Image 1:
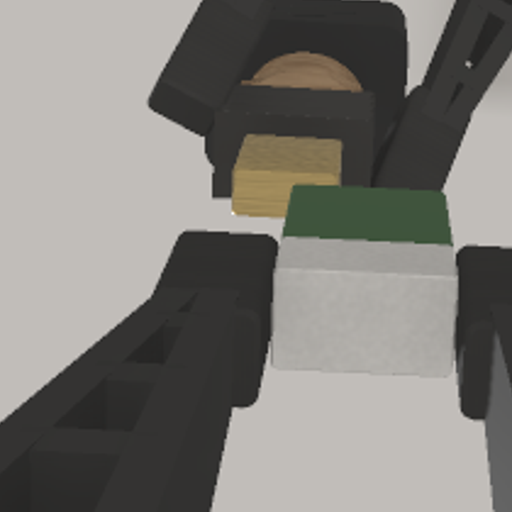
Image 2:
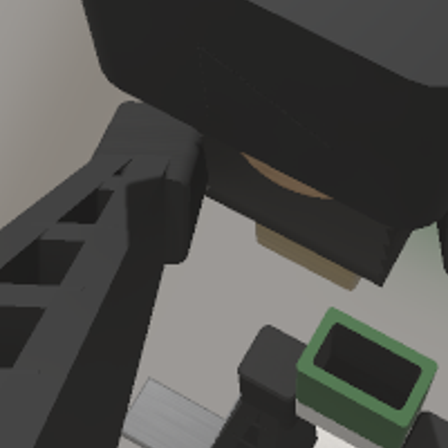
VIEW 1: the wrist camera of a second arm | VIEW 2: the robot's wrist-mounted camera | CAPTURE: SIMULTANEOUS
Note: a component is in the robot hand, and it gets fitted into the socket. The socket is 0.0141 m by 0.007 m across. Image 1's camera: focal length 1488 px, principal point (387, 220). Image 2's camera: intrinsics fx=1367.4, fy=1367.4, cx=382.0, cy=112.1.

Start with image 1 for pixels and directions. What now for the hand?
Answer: Move the component 10.4 mm right and 4.7 mm toward the camera. Then guide it straight in.
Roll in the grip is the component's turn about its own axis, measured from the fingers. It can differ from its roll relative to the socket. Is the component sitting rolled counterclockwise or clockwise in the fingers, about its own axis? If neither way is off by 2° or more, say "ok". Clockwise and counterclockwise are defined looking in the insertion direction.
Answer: clockwise
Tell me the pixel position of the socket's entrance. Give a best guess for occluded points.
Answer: (366, 230)
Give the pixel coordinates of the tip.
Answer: (284, 195)
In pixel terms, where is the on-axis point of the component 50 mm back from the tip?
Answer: (303, 109)
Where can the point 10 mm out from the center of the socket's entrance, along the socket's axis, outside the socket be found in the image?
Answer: (367, 205)
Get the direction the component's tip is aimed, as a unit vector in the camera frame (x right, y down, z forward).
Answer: [0.00, 0.30, -0.96]
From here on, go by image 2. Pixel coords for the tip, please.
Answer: (316, 246)
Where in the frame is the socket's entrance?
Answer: (367, 365)
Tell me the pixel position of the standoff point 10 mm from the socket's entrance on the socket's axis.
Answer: (371, 347)
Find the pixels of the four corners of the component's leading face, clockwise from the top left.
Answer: (282, 201), (374, 249), (350, 292), (257, 243)
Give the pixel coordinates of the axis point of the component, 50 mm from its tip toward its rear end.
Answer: (325, 65)
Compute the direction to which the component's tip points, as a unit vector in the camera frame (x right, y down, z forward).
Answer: [-0.06, 0.42, 0.91]
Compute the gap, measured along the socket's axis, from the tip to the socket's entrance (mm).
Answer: 25.7 mm
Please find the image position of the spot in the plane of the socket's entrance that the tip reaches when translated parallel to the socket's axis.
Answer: (313, 306)
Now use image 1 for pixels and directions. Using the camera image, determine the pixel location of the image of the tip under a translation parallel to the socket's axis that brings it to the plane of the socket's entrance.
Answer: (270, 258)
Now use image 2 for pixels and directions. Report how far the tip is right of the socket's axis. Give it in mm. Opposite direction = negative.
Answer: -8.6
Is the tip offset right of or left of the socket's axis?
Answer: left
